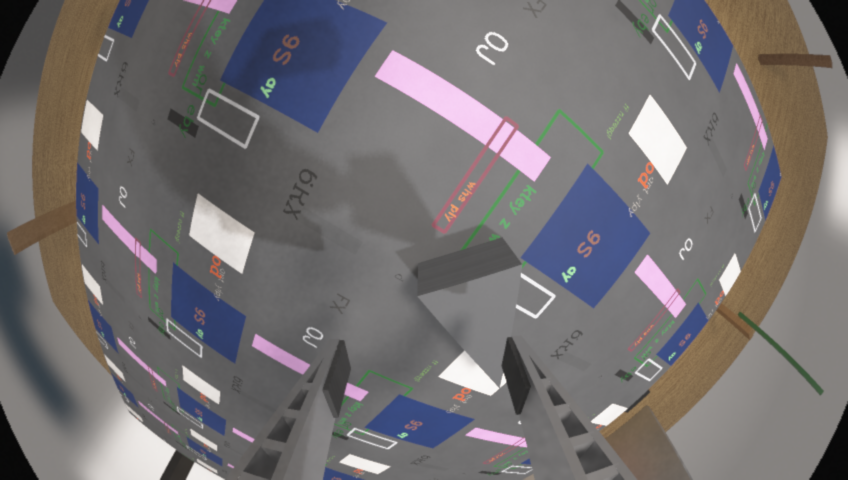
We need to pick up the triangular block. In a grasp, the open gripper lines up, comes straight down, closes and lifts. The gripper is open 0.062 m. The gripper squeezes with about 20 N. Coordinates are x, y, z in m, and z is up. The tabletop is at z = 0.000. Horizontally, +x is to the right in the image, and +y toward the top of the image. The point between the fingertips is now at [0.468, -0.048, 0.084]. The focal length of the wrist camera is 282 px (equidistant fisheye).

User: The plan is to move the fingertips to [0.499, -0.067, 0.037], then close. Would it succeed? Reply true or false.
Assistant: true

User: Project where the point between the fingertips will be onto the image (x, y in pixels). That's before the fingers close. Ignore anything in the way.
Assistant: [478, 320]
